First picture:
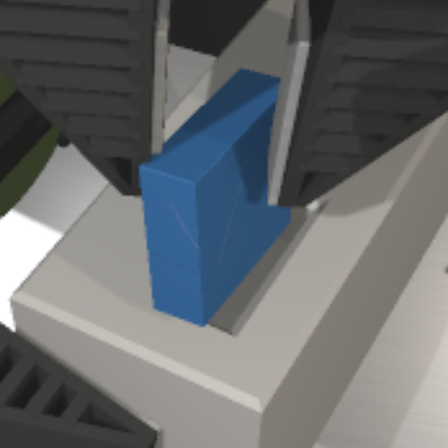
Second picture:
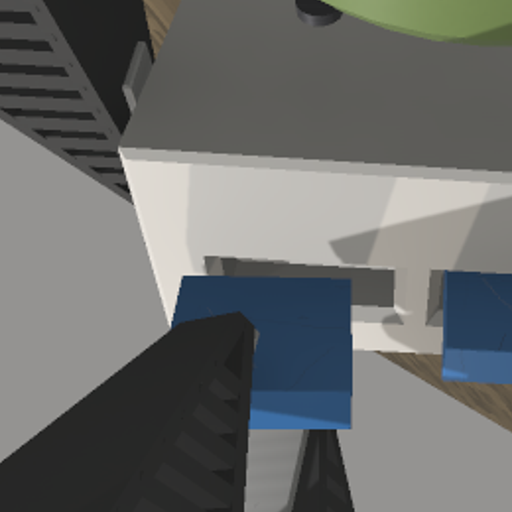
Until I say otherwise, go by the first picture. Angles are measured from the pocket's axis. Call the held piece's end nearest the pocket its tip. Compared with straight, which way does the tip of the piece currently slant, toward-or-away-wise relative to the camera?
Toward the camera
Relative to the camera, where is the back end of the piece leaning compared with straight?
Away from the camera
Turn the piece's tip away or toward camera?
away
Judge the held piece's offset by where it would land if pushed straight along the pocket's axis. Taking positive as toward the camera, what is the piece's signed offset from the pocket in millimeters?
+5 mm
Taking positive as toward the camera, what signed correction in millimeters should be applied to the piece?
-5 mm
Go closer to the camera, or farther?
Farther.
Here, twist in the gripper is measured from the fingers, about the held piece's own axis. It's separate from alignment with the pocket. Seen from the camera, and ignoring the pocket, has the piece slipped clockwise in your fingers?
Yes
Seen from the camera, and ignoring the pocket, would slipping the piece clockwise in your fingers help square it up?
No
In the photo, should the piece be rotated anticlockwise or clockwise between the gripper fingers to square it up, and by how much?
It should be rotated 29° anticlockwise between the fingers.
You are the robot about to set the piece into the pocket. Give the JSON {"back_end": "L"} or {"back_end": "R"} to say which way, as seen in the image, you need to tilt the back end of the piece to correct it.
{"back_end": "R"}
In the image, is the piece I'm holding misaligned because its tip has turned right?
Yes
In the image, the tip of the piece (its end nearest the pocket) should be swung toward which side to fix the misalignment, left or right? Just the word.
left
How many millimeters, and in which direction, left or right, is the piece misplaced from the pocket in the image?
3 mm, left
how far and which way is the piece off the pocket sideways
3 mm left
